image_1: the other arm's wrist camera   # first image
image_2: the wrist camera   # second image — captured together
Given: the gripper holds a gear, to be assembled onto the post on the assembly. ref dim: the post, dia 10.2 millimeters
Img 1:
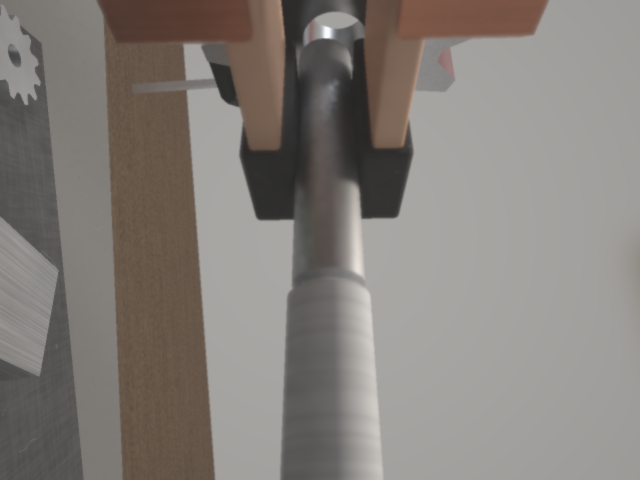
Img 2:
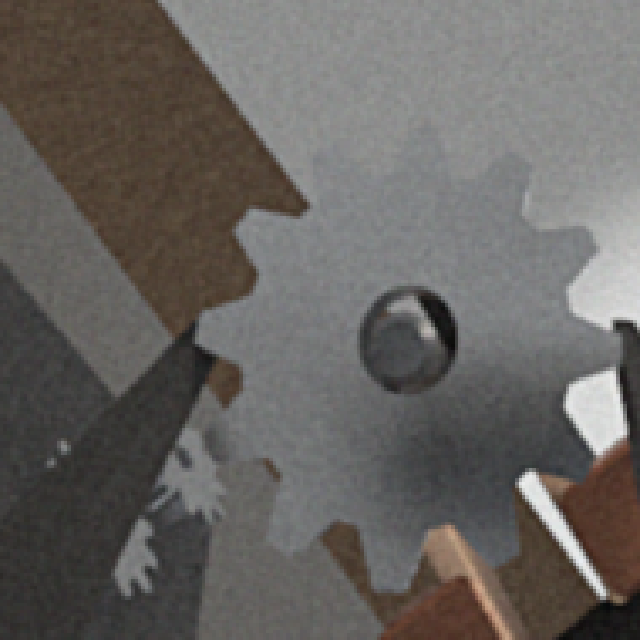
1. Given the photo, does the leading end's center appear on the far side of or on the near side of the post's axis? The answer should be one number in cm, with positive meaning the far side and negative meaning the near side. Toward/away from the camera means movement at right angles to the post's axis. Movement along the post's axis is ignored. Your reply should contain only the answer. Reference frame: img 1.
-0.14

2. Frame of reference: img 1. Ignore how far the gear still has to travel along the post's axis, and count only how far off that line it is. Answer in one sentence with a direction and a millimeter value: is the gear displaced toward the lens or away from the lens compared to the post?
It is displaced 1.4 mm toward the lens.

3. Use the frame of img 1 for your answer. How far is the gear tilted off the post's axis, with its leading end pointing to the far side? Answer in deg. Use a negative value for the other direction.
+3

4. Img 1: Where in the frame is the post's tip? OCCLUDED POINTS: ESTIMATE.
(324, 56)

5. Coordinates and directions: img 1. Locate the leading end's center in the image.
(335, 42)

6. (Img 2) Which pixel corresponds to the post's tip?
(399, 348)

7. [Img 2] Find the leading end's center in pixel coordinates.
(415, 346)

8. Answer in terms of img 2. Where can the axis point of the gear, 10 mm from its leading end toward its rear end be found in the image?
(410, 341)

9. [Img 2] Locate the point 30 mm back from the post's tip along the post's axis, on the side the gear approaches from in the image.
(362, 323)

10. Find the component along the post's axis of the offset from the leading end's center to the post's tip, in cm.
0.26 cm

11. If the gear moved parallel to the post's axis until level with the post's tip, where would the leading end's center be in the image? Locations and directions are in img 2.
(417, 348)

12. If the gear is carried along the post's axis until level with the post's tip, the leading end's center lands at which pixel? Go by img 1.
(335, 50)
